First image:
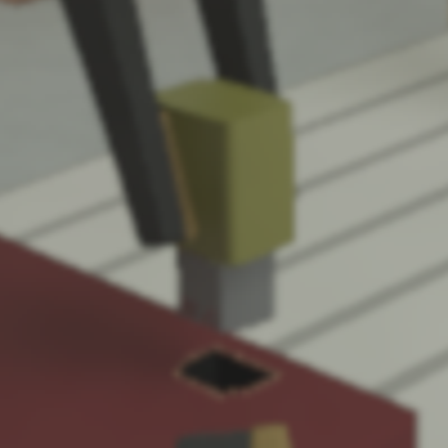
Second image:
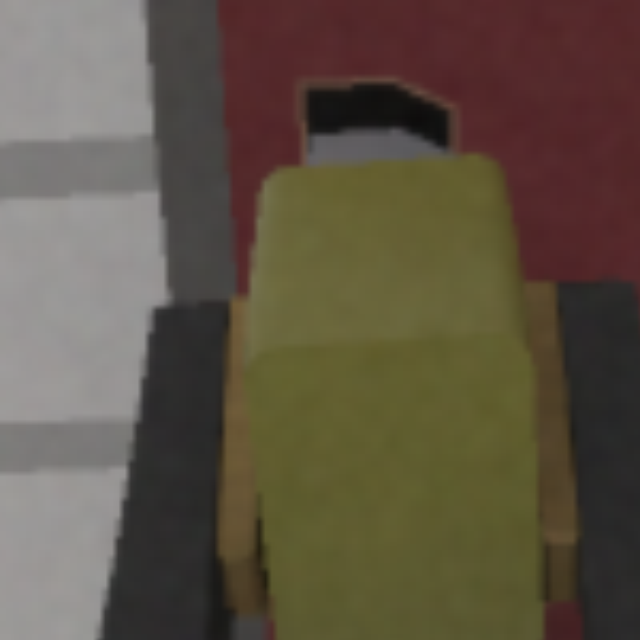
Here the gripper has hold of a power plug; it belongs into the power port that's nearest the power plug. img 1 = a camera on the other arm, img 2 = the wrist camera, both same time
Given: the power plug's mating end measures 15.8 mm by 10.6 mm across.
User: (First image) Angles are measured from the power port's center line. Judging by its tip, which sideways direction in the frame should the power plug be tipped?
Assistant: Right
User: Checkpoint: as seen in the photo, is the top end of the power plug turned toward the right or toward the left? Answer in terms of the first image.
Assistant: right
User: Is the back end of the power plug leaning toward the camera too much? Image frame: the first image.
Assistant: No
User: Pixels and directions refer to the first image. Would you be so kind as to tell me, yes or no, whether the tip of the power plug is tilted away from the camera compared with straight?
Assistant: No
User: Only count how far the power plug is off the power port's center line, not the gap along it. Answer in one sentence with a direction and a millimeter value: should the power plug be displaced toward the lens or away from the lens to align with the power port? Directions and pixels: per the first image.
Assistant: It should be displaced 0.9 mm away from the lens.
